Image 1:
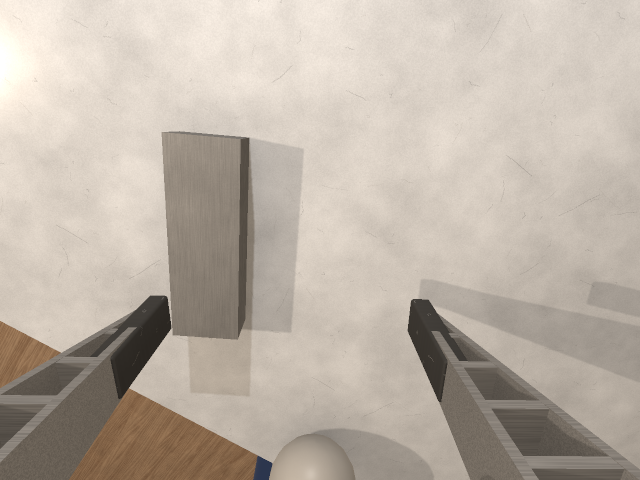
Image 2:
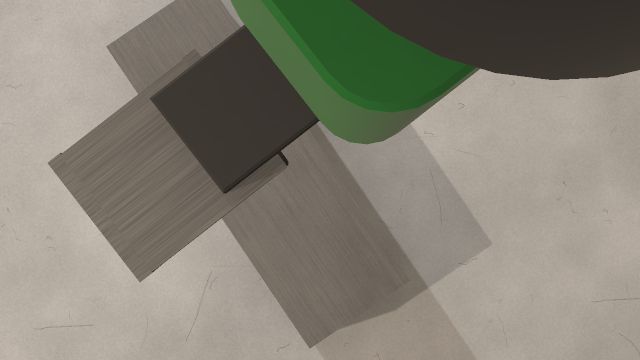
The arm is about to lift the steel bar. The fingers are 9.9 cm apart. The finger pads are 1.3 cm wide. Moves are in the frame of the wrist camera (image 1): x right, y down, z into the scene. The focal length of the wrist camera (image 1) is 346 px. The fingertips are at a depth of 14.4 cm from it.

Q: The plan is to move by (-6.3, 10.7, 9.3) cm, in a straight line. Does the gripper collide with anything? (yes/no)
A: no

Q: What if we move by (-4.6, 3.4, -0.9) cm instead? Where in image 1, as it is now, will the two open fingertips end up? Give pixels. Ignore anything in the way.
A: (41, 403) and (297, 406)

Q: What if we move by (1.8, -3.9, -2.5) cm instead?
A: (191, 213) and (479, 218)

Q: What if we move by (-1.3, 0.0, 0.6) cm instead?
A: (146, 309) and (374, 312)

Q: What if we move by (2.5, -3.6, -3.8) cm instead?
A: (198, 220) and (521, 226)

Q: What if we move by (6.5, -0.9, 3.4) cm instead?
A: (326, 280) and (518, 283)

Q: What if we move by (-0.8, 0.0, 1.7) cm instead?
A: (169, 304) and (383, 307)

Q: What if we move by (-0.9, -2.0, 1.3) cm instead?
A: (163, 262) and (382, 265)
